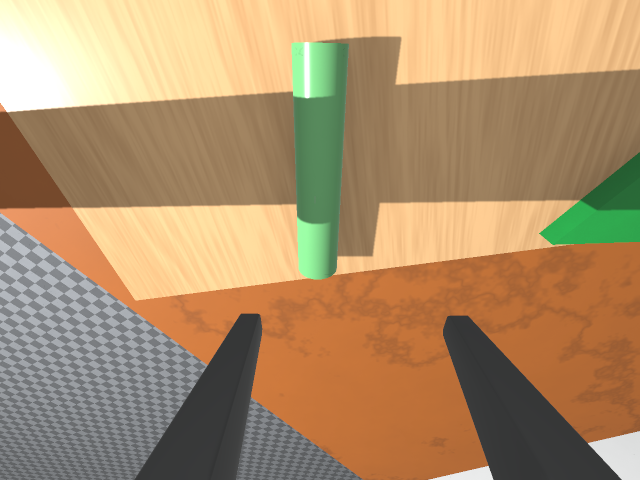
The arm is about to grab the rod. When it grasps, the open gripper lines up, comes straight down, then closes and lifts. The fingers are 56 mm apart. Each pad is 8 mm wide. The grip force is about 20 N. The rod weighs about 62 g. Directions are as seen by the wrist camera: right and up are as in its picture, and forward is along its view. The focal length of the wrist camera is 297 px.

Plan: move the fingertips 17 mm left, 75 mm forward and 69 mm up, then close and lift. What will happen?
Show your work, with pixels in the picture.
Open fingertips: [257, 160] and [358, 161]
Their height above the table: 12 mm
Way in: clear.
The fingers overlap it by 14 mm from their tips.
Width at the pads: 26 mm
Once gripped, the pads press on it head-on.
Weight: about 62 g
Center of mass: [318, 177], 10 mm horizontally from the middle of where it's gripped
The pads can hold that.
Answer: It's held firmly, and lifts cleanly.
